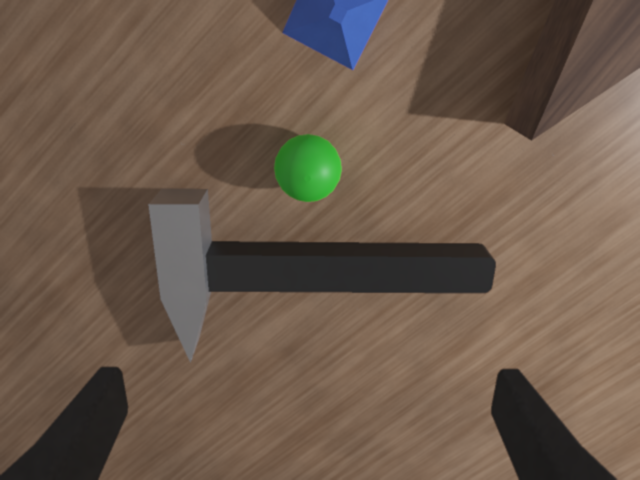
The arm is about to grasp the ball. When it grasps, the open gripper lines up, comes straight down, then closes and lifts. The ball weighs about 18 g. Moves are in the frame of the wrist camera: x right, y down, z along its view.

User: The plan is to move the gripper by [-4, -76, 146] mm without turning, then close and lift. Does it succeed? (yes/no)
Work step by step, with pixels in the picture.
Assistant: Open fingertips: [217, 174] and [397, 176]
Their height above the table: 33 mm
Way in: clear.
The fingers overlap it by 5 mm from their tips.
They meet a corner or a slope.
That's too steep for friction to hold.
Answer: no
